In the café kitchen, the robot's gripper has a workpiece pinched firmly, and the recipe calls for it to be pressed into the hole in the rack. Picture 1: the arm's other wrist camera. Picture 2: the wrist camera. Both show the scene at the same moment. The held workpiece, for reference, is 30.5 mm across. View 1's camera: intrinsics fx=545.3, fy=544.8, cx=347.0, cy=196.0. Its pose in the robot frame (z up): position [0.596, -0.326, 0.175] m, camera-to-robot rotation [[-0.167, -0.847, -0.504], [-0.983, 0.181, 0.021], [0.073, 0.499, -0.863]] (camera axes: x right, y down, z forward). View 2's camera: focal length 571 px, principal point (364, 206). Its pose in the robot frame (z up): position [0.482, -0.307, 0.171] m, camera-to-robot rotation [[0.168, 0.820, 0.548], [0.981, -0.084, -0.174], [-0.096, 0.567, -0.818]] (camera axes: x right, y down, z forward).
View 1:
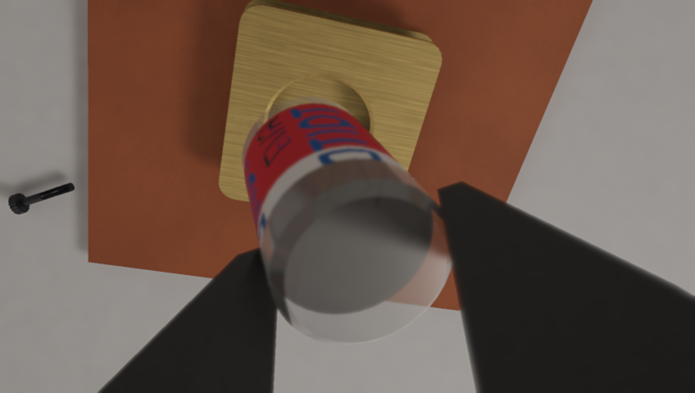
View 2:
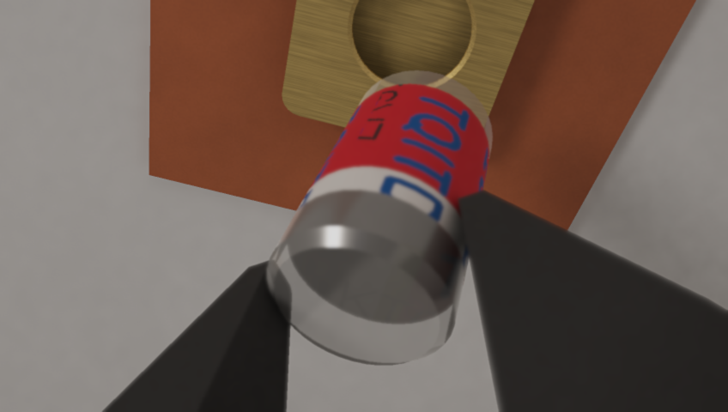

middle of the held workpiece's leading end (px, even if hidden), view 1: (305, 156)
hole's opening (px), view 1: (319, 128)
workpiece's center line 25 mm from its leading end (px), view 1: (328, 199)
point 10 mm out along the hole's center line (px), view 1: (320, 141)
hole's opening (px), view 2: (411, 32)
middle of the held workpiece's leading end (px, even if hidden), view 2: (423, 130)
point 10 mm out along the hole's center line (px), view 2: (410, 44)
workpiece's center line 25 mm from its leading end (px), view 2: (397, 198)
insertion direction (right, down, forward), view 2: [0.10, -0.57, 0.82]
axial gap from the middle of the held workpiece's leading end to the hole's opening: 39 mm
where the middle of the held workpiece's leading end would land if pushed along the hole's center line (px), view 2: (425, 65)
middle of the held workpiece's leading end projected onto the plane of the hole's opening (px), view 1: (304, 100)
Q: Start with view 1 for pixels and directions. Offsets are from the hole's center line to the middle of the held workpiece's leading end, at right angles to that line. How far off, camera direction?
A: 9 mm too close to the camera.
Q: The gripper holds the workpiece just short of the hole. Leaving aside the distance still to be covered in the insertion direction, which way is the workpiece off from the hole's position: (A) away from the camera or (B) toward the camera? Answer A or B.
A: B
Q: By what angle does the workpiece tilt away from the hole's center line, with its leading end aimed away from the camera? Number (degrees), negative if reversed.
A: 5
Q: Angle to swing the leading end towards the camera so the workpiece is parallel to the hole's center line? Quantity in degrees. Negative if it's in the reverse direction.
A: 5
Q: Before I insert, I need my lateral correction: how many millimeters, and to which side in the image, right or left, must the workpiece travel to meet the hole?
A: 4 mm, right
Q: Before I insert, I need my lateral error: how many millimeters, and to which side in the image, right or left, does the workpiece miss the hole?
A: 4 mm, left
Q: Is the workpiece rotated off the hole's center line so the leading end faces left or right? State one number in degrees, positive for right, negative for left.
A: -11
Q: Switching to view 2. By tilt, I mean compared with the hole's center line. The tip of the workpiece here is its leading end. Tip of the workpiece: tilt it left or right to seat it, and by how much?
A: Left by 11°
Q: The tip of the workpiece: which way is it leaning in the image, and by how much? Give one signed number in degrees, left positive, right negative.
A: -11°
